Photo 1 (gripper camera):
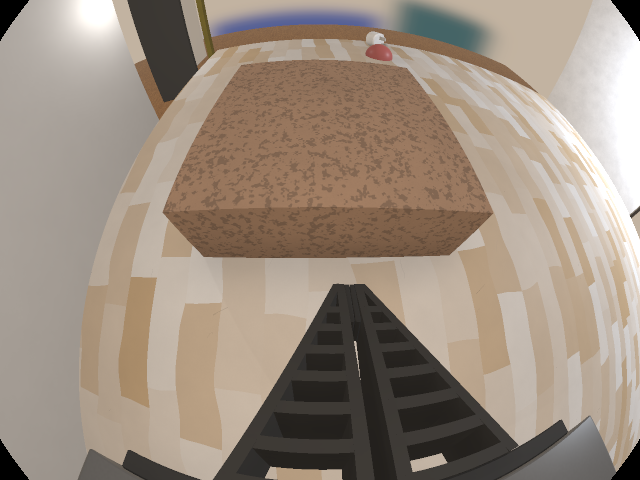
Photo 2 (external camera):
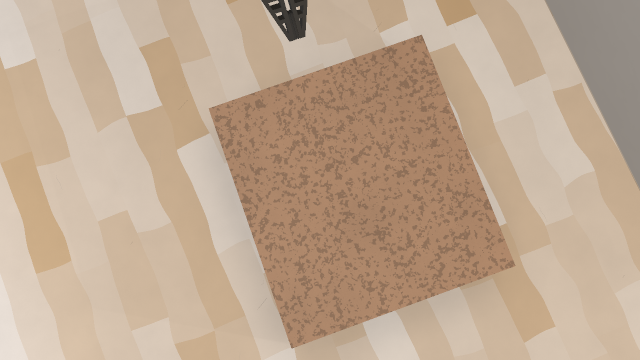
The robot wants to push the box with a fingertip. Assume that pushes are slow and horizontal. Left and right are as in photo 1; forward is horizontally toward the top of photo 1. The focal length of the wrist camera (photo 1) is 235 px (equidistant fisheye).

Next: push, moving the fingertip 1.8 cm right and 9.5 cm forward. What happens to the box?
It slides, and turns counterclockwise by about 10° (seen from above).

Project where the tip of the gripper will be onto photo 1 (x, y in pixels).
(365, 153)
